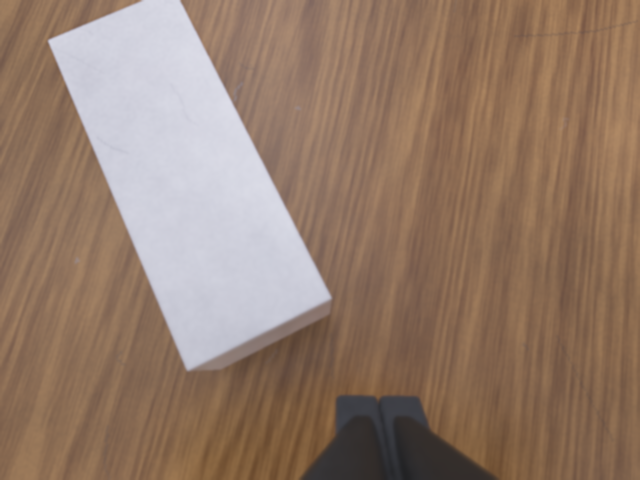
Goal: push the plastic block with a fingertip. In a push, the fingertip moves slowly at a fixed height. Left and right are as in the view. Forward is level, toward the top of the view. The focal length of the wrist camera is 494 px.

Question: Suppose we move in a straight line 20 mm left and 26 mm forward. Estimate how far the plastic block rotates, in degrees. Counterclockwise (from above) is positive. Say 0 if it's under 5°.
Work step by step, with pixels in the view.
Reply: The push goes from [377, 418] to [274, 281].
In the view, it goes mostly up.
The center of mass is at [197, 185].
The push's line passes through the center of mass.
Pushing up, through the center of mass, slides it with almost no turn.
Answer: 0
